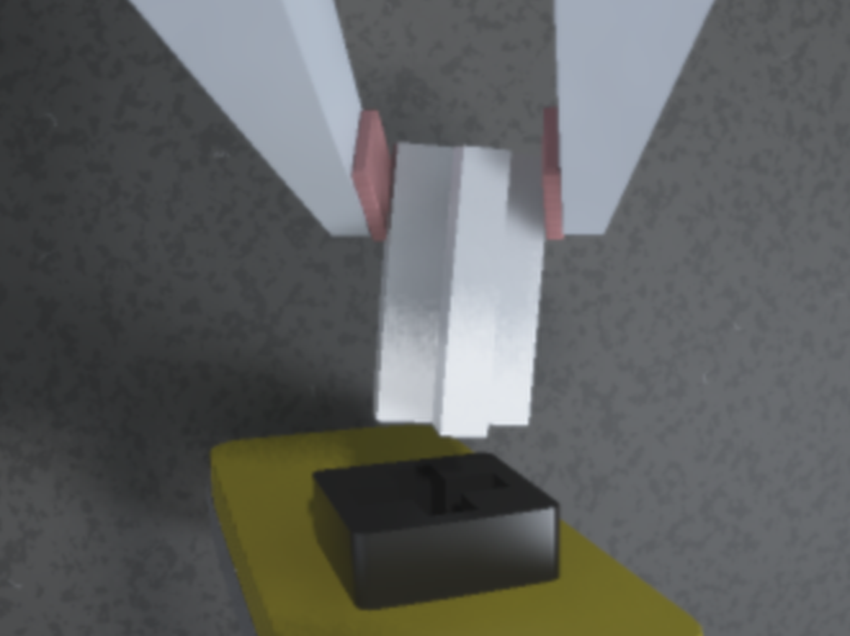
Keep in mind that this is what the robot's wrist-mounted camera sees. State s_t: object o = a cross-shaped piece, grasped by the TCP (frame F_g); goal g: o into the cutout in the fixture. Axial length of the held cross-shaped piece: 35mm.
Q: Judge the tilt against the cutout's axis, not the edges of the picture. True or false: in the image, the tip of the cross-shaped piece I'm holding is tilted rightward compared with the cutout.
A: False
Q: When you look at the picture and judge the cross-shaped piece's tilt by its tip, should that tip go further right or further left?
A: The tip should go further right.
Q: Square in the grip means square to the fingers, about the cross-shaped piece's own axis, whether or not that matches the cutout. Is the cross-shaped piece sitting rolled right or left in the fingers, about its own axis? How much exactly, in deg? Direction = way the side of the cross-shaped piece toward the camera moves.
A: right, 17°
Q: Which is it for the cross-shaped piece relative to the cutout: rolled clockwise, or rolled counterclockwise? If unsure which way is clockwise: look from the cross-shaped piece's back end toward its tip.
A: clockwise
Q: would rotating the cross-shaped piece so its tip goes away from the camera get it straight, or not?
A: yes
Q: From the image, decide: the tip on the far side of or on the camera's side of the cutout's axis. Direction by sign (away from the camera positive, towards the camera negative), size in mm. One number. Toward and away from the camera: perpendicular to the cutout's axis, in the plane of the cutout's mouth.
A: 0.3
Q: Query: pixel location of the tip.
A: (449, 417)
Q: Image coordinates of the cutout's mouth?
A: (429, 488)
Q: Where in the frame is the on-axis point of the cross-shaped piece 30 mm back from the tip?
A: (468, 189)
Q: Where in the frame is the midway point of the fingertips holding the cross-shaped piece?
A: (469, 208)
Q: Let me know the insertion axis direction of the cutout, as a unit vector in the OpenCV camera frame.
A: [0.00, 0.99, 0.16]
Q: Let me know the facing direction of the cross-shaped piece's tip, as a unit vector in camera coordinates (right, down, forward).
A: [-0.09, 0.99, 0.11]
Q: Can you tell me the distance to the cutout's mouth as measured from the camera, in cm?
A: 13.9 cm
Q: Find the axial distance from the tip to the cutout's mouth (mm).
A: 9.6 mm
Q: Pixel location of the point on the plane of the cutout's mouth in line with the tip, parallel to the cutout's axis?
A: (451, 487)
